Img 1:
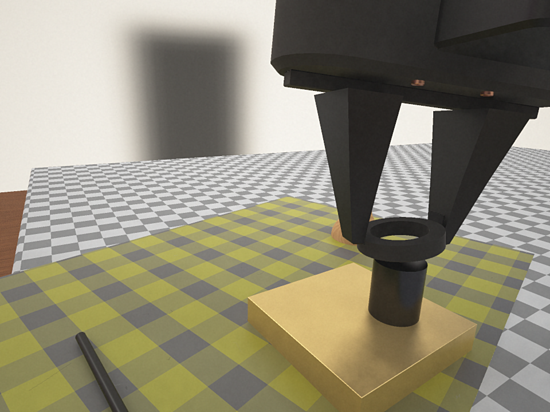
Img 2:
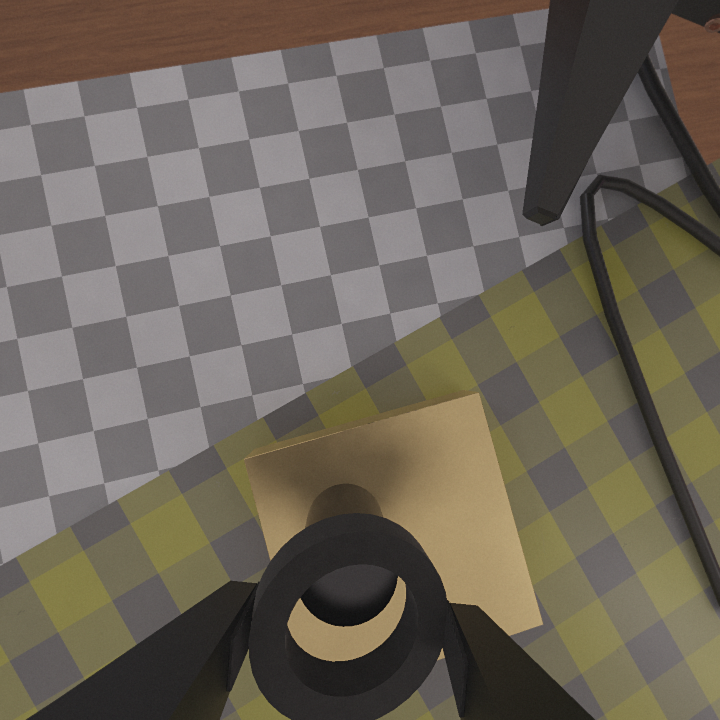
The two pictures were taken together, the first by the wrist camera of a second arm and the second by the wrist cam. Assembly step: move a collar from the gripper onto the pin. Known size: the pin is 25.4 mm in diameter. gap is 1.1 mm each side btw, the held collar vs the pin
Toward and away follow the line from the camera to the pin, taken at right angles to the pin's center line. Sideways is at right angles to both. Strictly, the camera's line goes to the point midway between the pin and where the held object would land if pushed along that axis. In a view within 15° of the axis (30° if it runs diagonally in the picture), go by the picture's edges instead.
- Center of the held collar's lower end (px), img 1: (399, 244)
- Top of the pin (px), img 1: (400, 260)
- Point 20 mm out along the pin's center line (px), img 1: (405, 221)
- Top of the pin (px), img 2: (347, 574)
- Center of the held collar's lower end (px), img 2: (347, 601)
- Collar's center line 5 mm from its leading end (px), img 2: (351, 619)
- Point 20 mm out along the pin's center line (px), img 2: (350, 636)
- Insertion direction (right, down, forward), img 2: [-0.06, 0.04, 1.00]
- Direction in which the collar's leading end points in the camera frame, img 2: [-0.20, -0.04, 0.98]
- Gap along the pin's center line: 7.3 mm
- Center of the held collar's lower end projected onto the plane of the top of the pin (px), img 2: (347, 582)
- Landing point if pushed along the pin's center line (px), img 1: (397, 258)
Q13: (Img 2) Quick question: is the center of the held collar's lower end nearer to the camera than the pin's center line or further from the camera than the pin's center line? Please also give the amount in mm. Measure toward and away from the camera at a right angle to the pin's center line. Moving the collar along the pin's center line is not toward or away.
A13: Further, 1.9 mm
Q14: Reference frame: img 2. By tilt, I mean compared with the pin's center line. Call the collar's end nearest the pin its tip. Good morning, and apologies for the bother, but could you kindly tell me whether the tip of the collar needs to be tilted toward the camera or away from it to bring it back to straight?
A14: Away
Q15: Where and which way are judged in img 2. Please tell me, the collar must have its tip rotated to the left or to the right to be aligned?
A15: To the right.
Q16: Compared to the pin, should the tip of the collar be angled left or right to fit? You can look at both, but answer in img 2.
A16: Right.
